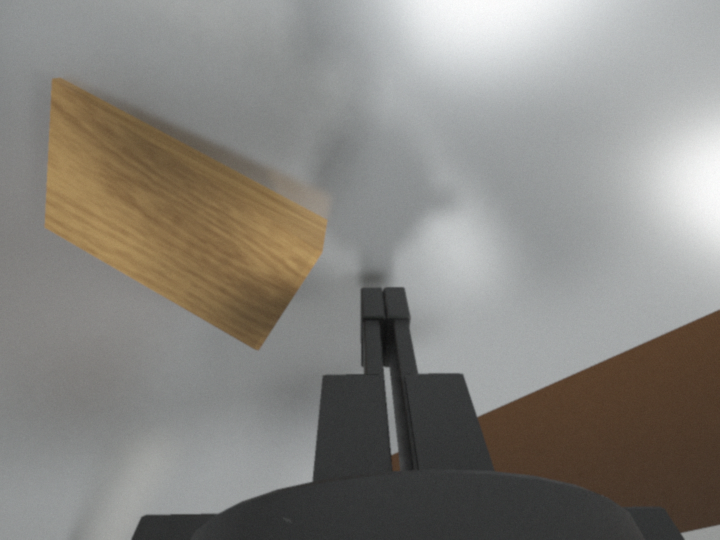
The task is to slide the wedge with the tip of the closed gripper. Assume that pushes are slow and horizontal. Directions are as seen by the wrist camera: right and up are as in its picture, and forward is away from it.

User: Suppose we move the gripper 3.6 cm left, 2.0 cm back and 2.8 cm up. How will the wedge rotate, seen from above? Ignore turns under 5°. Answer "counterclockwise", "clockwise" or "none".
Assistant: counterclockwise

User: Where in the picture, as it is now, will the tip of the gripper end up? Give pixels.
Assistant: [269, 232]

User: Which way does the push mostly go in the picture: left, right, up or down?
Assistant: left
